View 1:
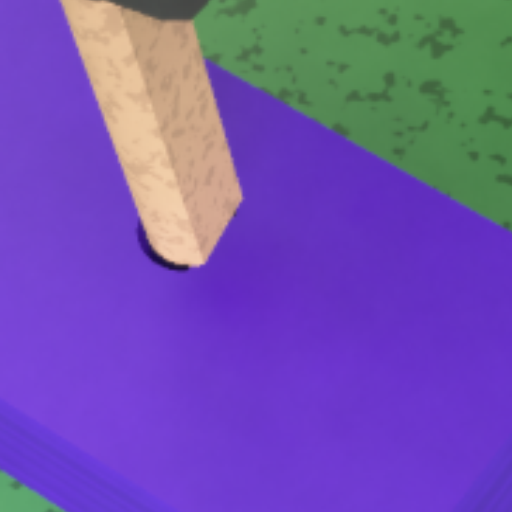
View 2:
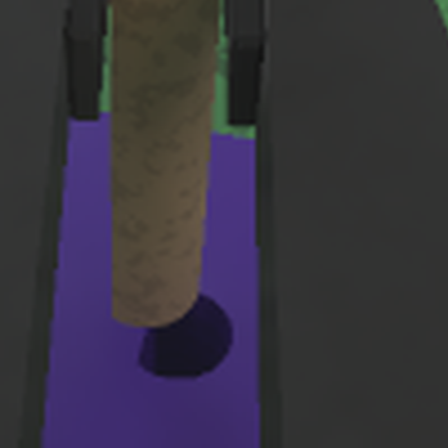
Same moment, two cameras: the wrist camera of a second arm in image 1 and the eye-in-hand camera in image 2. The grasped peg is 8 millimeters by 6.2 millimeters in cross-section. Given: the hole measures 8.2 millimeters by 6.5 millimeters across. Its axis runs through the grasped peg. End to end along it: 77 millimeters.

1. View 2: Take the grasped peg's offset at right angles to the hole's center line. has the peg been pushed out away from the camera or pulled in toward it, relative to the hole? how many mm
pushed out away from the camera, 1.6 mm

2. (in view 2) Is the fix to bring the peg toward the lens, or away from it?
Toward the lens, 1.6 mm.

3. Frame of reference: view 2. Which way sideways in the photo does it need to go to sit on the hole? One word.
right

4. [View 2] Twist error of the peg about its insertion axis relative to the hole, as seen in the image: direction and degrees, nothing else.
counterclockwise 11°

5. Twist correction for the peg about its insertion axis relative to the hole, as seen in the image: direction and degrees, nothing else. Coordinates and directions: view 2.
clockwise 11°

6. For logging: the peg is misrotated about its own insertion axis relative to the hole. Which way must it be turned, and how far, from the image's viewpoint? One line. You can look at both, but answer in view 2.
clockwise 11 degrees
